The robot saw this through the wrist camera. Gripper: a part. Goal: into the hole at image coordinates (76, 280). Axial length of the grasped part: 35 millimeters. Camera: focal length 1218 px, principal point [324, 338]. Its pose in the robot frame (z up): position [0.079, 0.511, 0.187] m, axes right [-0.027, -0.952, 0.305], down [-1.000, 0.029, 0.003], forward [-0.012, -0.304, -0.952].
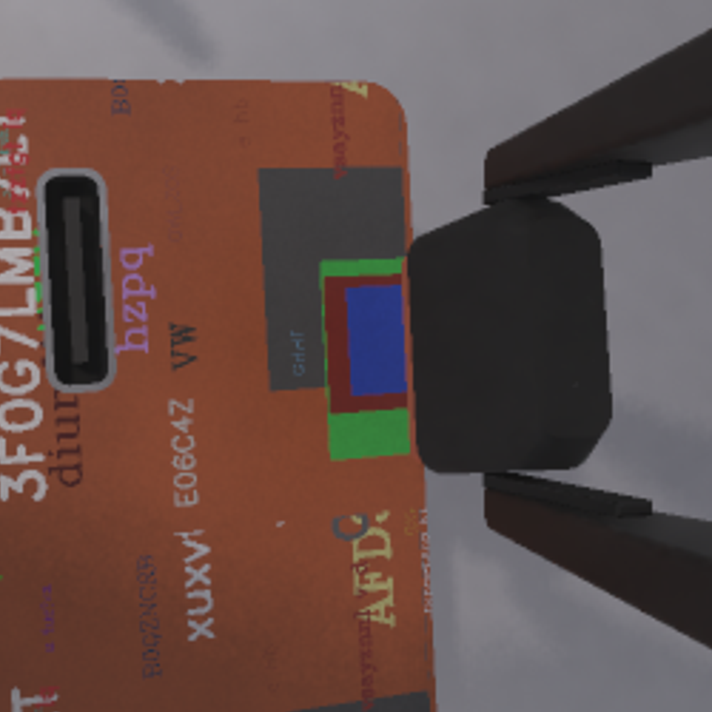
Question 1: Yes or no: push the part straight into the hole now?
No. Tilt the part's rear end 6° left and 7° down in the image, pivoting on its leading end. Roll it 3° counterclockwise, as seen from its rear end. Shift the part 47 mm left and 11 mm up in the image. Then slide it straight in.
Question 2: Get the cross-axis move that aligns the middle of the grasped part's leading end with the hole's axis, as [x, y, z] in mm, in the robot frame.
[12.4, 46.8, 0.0]
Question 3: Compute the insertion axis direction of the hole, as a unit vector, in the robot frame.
[0.00, 0.00, -1.00]
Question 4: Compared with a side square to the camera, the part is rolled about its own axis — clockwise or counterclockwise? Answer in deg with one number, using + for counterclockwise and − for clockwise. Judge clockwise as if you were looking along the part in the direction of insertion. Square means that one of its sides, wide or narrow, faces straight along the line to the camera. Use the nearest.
-11
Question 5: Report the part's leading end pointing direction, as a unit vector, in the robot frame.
[-0.12, 0.10, -0.99]
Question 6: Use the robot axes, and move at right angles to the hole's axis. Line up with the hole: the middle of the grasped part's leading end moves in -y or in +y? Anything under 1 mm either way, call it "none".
+y
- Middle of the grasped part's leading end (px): [427, 358]
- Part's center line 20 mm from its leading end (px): [501, 341]
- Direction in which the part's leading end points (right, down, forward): [-0.39, 0.12, 0.91]
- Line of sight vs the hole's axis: 7°
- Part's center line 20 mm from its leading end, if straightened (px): [488, 361]
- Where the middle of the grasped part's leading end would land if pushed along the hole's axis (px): [385, 356]
